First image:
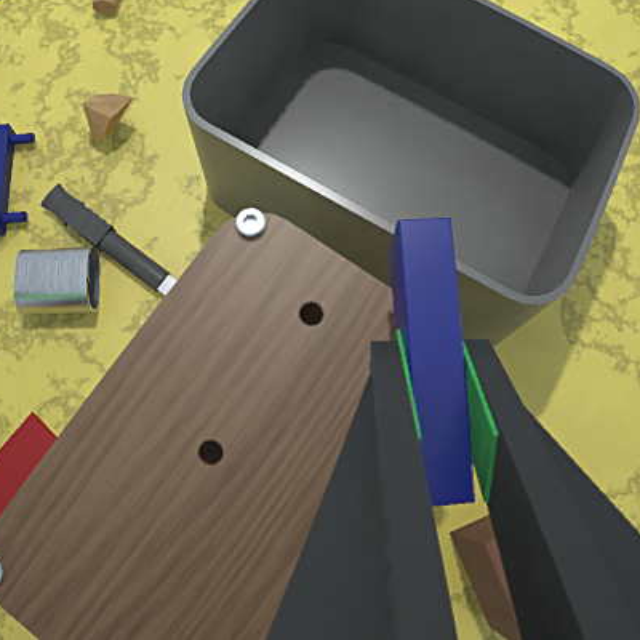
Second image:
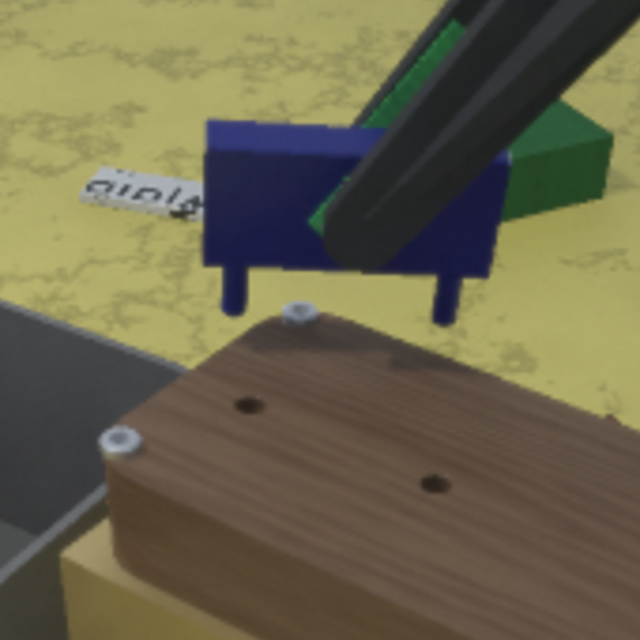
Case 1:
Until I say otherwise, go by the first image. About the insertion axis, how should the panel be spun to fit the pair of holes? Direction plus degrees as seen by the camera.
CW 37°

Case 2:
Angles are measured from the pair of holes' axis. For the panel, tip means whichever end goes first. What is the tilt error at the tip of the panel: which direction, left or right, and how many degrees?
Right, 3°

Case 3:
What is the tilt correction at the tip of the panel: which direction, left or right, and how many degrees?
Left, 3°

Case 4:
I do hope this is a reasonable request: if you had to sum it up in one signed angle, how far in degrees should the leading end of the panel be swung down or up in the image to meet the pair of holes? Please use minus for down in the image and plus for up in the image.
-3°

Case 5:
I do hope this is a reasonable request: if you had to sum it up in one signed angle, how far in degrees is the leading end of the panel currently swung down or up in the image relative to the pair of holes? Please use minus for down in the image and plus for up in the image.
+3°

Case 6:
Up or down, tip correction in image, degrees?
Down 3°

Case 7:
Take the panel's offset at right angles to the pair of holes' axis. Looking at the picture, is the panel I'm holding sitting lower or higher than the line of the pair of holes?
higher

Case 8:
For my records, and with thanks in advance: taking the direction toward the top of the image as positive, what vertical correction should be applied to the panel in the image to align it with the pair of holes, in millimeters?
-0.8 mm

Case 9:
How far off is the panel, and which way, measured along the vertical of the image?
0.8 mm toward the top

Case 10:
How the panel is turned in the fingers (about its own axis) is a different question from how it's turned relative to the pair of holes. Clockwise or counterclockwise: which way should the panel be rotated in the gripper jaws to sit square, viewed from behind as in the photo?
Clockwise

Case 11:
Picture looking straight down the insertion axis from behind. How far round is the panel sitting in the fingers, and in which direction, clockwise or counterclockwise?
3° counterclockwise

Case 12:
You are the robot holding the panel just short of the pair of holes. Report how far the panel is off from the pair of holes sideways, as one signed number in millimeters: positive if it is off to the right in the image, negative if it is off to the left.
+31.6 mm

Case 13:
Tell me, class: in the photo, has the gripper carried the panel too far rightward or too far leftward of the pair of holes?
It has carried it too far rightward.
